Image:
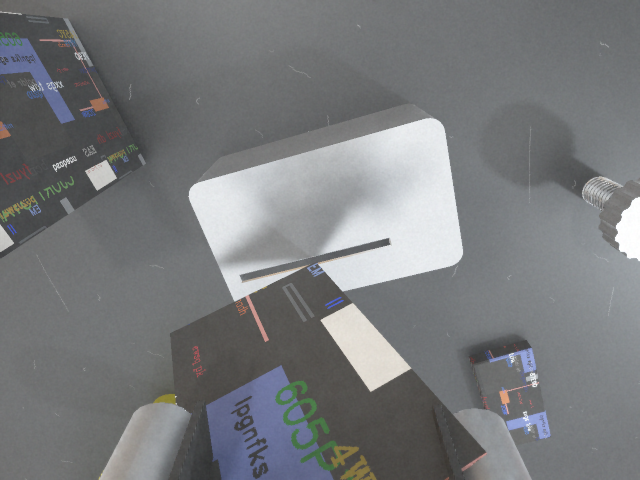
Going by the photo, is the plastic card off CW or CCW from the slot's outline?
It's off 2° CCW.
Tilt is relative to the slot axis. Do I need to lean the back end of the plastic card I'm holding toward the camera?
No.
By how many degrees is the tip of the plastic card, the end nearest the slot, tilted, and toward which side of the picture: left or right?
20° to the left
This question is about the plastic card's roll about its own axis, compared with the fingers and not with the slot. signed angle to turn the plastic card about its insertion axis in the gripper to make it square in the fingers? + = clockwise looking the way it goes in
+20°
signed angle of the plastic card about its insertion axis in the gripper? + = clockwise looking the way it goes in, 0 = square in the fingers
-20°
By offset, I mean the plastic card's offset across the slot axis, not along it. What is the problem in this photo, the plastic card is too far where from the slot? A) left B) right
A
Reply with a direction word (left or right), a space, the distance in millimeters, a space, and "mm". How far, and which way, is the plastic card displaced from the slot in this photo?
left 20.7 mm
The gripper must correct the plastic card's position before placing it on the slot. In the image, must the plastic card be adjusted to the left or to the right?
To the right
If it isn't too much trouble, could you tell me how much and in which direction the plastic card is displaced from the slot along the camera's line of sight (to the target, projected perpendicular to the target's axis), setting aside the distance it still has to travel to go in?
12.2 mm away from the camera
